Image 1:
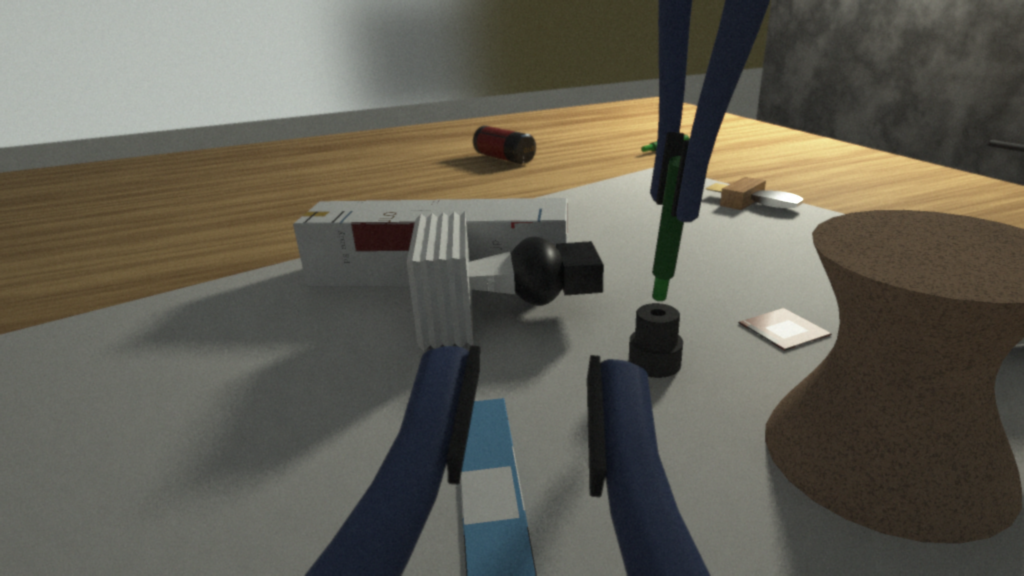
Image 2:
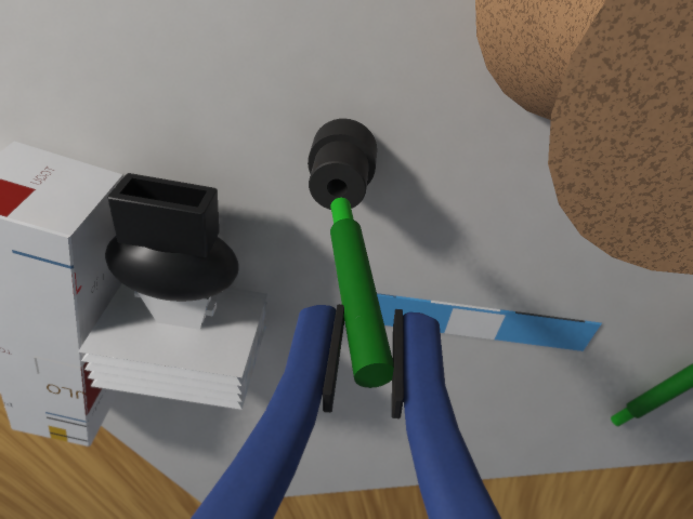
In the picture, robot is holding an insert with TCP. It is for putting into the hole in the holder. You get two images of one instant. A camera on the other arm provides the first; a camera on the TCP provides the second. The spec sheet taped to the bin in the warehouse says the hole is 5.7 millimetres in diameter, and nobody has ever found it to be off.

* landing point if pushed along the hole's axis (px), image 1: (658, 314)
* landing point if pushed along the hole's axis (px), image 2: (343, 190)
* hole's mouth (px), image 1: (658, 312)
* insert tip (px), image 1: (659, 297)
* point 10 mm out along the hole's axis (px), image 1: (659, 288)
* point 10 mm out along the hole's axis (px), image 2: (333, 208)
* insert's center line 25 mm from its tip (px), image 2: (353, 268)
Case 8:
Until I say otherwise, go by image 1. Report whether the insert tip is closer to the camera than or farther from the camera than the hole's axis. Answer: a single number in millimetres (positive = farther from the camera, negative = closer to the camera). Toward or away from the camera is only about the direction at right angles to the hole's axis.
-1.8
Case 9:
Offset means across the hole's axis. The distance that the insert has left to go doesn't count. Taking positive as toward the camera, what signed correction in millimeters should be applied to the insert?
-1.8 mm
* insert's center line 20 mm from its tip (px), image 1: (666, 252)
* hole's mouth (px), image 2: (337, 187)
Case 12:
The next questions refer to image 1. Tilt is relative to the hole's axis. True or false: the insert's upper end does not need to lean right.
true
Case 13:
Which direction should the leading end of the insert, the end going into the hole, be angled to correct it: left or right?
right
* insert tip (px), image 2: (340, 205)
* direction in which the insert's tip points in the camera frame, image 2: [-0.14, -0.67, 0.73]
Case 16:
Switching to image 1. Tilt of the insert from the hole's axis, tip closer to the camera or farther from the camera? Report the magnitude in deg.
12° farther
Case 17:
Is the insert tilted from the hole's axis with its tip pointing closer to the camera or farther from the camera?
farther
